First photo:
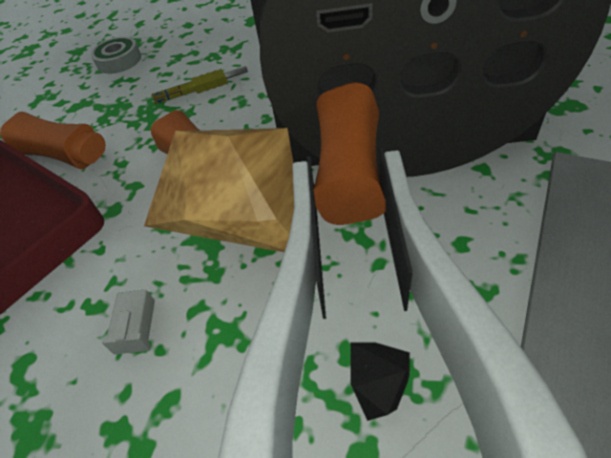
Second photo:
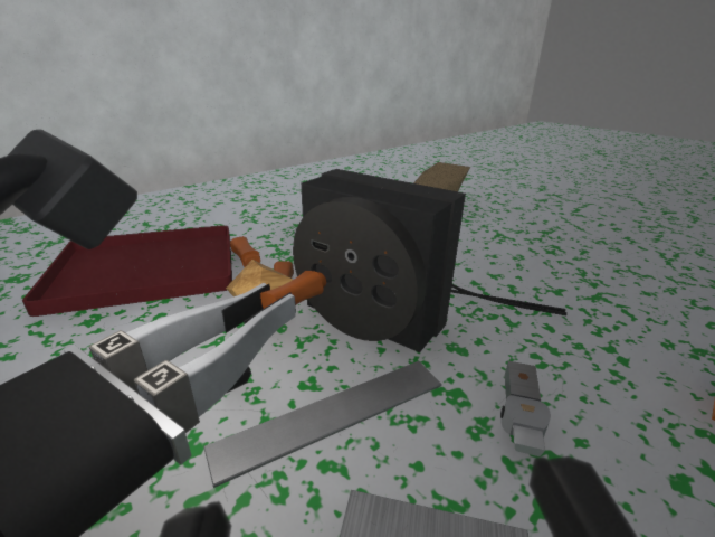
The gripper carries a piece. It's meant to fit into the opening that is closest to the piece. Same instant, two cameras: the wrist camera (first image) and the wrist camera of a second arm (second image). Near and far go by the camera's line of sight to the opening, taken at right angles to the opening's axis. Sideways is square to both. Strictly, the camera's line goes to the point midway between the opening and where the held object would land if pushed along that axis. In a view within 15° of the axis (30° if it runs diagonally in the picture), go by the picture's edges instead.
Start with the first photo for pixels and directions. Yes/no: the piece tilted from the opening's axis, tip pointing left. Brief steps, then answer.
Tip at (347, 99)
30 mm back along its center line: (348, 160)
If it were straight, that would be at (358, 158)
The difference has a component of 10.0 px left
At about 3.39 px/mm, that's 10.0 / 3.39 = 2.9 mm
Its back end leans asin(2.9 / 30) = 6° that way, so its tip points right
Answer: No

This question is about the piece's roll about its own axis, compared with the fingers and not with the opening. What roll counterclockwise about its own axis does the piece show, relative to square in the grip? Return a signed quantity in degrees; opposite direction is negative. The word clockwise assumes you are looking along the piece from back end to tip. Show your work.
Across its tip, its midline runs from (326, 105) to (370, 92)
Square in the fingers, that would run from (324, 100) to (371, 97)
So it's rolled about 15° counterclockwise
Answer: 15

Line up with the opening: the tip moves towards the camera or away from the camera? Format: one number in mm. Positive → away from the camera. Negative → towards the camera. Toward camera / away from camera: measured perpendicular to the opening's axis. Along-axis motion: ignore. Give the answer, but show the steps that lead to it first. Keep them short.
The first photo: tip at (347, 99), opening at (347, 86)
The second photo: tip at (318, 279), opening at (321, 274)
Let g be the gap along the axis, d the offset away from the first photo's camera, and s the offset to the right in the first photo
s ≈ -0.8 mm
In the first photo it looks 4.2 mm out along the axis: 0.56 g + 0.83 d = 4.2
In the second photo it looks 2.5 mm across the axis (down is positive): 0.83 d + 0.56 s = 2.5
Solving: g = 2.2 mm, d = 3.6 mm
Answer: -3.6

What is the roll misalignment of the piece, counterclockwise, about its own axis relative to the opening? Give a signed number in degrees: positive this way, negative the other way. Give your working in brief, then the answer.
Across its tip, its midline runs from (326, 105) to (370, 92)
Matched to the opening, that would run from (324, 100) to (371, 97)
So it's rolled about 15° counterclockwise
Answer: 15
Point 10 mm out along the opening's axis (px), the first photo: (350, 103)
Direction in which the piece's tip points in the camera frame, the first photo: [0.05, -0.78, 0.62]
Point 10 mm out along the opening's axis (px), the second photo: (312, 279)
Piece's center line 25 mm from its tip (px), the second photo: (294, 292)
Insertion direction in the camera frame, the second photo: [0.56, -0.39, 0.74]
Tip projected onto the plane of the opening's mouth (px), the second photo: (320, 278)
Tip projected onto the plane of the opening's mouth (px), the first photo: (347, 95)
